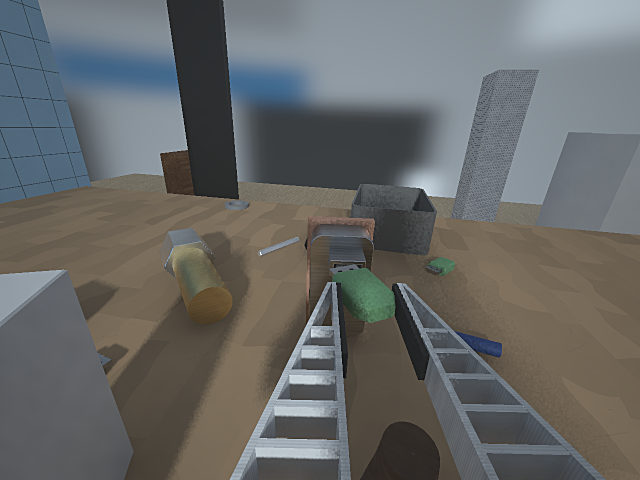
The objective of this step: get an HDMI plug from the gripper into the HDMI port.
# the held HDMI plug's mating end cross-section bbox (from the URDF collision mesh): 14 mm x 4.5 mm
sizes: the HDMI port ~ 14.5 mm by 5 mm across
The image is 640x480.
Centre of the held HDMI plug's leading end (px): (341, 270)
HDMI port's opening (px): (347, 268)
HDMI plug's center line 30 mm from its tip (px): (373, 304)
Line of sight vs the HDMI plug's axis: 39 deg
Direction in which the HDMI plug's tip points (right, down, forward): [-0.36, -0.37, 0.86]
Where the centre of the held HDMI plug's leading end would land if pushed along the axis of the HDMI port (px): (341, 263)
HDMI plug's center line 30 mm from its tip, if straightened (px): (346, 306)
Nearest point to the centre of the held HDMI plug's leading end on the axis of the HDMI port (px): (348, 275)
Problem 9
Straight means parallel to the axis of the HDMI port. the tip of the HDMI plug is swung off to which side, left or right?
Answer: left
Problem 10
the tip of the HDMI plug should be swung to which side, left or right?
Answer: right
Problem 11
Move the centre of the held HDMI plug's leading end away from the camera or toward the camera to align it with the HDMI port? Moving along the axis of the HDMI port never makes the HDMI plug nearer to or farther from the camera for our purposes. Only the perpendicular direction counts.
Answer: Away
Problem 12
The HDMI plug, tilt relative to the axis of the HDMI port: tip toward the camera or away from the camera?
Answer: Toward
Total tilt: 22 deg
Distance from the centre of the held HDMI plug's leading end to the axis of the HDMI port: 4 mm
